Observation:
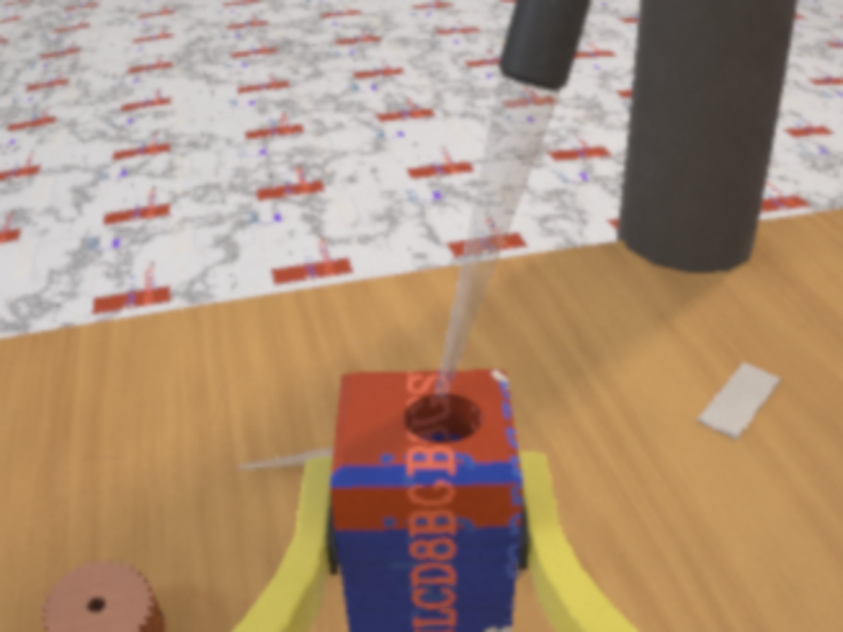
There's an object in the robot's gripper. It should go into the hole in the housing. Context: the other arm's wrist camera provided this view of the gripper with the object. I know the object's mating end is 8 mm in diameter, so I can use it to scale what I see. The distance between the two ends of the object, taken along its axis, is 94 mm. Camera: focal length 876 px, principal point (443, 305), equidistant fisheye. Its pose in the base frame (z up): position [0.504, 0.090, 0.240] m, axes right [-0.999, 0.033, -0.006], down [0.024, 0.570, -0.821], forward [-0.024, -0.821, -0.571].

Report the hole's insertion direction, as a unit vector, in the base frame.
[0.00, 0.06, -1.00]
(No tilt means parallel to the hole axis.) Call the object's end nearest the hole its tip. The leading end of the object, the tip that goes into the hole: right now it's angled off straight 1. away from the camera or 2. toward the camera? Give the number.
2
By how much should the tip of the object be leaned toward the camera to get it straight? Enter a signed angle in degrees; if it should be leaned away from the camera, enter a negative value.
-9°
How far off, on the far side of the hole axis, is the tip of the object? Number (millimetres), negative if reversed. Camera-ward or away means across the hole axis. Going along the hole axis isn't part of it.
4.9
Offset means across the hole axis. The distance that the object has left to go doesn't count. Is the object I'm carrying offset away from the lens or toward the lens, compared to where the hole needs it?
It's offset away from the lens.
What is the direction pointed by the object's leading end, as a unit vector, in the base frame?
[0.26, 0.21, -0.94]
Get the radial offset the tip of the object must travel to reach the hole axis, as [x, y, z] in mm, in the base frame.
[-0.1, 4.9, 0.3]
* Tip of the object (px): (440, 393)
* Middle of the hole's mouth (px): (442, 417)
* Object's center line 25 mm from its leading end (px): (487, 232)
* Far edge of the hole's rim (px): (442, 393)
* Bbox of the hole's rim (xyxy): [403, 393, 482, 443]
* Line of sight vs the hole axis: 51 degrees
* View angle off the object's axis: 63 degrees
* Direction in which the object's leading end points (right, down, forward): [-0.25, 0.90, 0.36]
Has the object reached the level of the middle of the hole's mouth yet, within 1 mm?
Yes
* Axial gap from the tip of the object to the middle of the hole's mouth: 0.4 mm
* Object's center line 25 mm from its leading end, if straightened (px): (439, 238)
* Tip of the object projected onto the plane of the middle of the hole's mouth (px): (440, 396)
